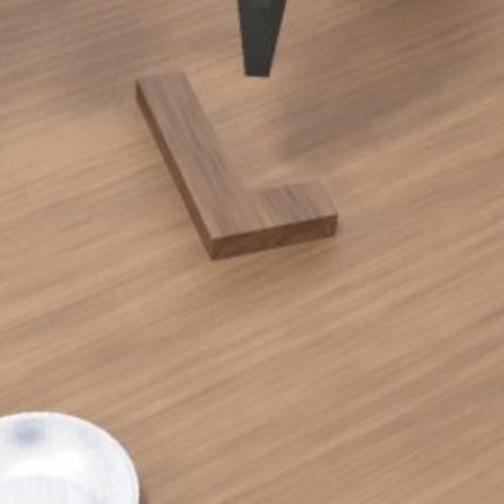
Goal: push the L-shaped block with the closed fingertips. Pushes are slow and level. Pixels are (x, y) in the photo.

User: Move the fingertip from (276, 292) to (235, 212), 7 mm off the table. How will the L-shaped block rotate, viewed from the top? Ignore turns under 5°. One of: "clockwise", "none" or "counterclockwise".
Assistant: none
